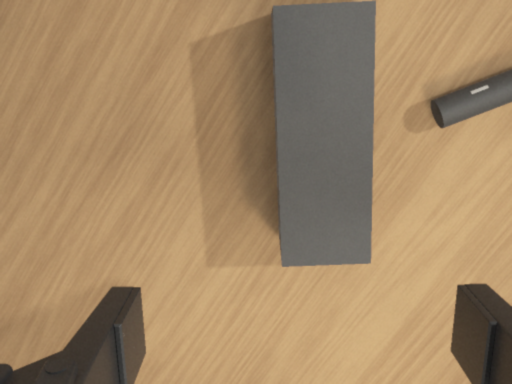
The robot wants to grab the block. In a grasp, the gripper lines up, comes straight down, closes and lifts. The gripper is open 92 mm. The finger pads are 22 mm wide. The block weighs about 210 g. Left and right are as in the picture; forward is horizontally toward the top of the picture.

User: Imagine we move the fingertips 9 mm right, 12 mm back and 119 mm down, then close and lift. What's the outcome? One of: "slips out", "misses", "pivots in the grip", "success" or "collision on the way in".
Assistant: success
